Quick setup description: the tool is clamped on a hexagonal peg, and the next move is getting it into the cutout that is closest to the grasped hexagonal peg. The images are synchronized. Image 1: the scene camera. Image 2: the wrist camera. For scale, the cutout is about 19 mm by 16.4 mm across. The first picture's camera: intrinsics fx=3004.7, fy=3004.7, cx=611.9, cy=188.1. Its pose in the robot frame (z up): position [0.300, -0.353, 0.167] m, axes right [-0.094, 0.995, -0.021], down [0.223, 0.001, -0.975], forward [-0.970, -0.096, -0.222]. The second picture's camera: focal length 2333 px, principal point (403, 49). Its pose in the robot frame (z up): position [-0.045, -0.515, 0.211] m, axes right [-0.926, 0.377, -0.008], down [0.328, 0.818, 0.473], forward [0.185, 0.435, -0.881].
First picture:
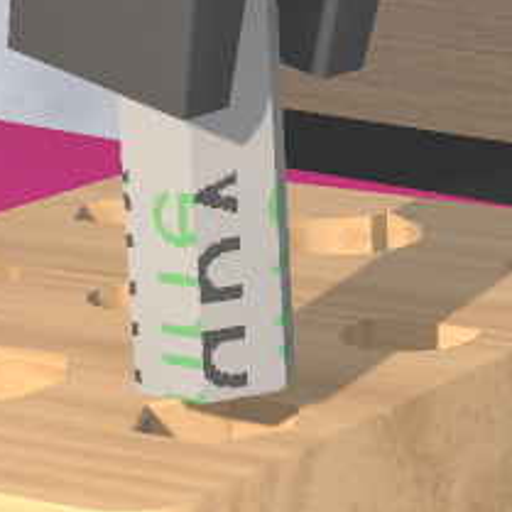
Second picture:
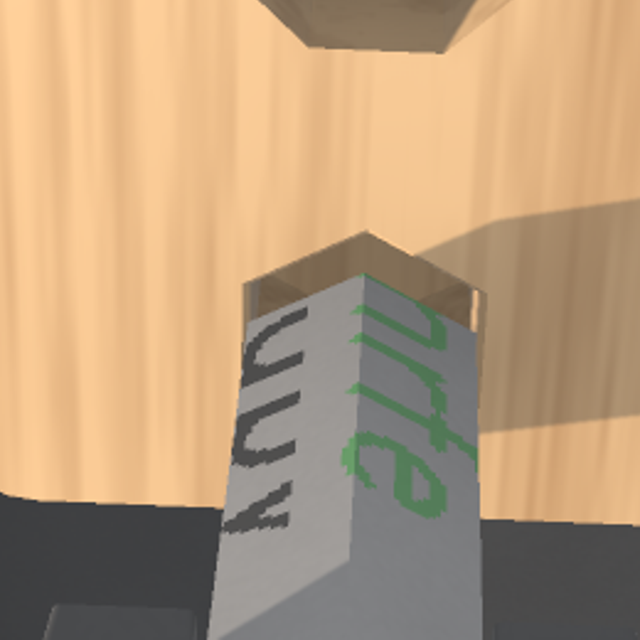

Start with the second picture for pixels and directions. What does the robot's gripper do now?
It's lined up and straight, so slide it straight in.
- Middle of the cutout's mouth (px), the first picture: (219, 415)
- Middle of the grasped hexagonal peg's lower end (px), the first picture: (216, 378)
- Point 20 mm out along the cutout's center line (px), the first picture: (210, 234)
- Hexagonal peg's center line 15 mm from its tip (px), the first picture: (209, 242)
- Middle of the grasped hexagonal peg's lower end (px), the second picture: (359, 381)
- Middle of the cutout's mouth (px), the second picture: (362, 346)
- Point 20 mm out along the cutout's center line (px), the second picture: (355, 528)
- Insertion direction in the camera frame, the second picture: [0.01, -0.47, 0.88]
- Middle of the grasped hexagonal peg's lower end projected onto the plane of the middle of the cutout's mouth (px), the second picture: (361, 346)
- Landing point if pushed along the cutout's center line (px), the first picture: (218, 415)
